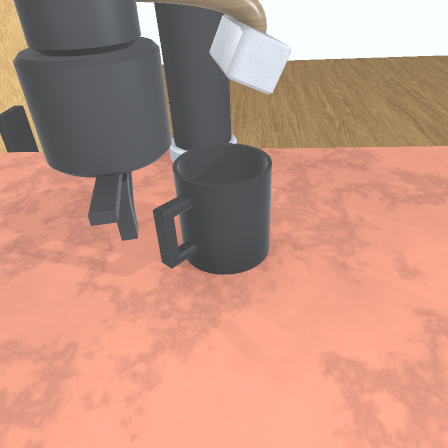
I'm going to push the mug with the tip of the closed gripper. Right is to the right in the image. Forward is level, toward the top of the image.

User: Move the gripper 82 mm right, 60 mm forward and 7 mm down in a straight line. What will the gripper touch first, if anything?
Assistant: The mug
